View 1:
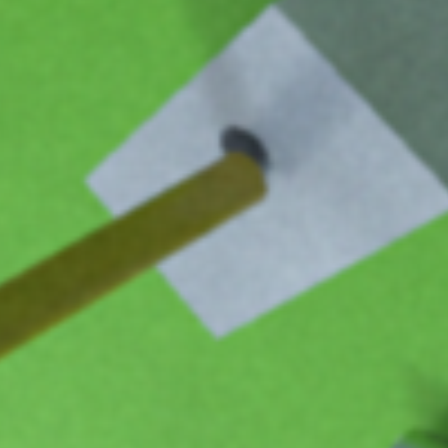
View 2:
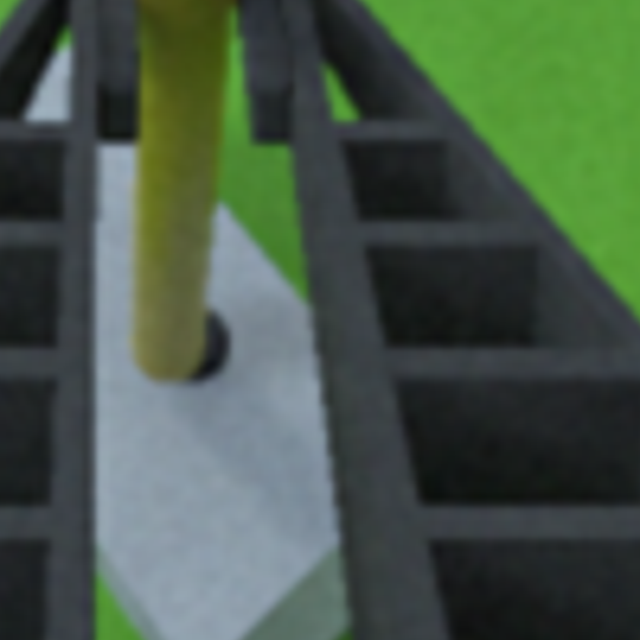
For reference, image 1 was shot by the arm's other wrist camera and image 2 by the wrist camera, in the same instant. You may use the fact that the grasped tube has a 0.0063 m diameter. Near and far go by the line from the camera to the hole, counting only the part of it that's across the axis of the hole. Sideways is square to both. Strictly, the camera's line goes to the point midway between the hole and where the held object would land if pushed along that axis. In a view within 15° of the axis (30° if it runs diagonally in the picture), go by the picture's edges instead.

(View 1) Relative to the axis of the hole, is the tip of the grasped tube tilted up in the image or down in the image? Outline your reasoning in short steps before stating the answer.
Tip at [243, 178]
30 mm back along its center line: [43, 295]
If it were straight, that would be at [54, 326]
The difference has a component of 30.8 px up in the image
At about 10.43 px/mm, that's 30.8 / 10.43 = 3.0 mm
Its tail end leans asin(3.0 / 30) = 6° that way, so its tip points down in the image
Answer: Down

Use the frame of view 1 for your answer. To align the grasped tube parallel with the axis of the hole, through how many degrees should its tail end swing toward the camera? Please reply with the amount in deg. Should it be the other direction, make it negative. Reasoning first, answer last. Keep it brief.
If it were straight, the grasped tube would be seen about 53° from end-on
It's seen about 49° from end-on
Its tail end leans 53 - 49 = 4° toward the camera, so its tip points away from the camera
Answer: -4
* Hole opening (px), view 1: [244, 152]
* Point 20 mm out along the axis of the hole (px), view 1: [122, 246]
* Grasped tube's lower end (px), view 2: [166, 345]
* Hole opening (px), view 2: [192, 343]
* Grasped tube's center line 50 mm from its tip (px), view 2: [181, 76]
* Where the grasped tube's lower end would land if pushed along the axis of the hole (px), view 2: [168, 352]
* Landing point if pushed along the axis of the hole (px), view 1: [254, 169]
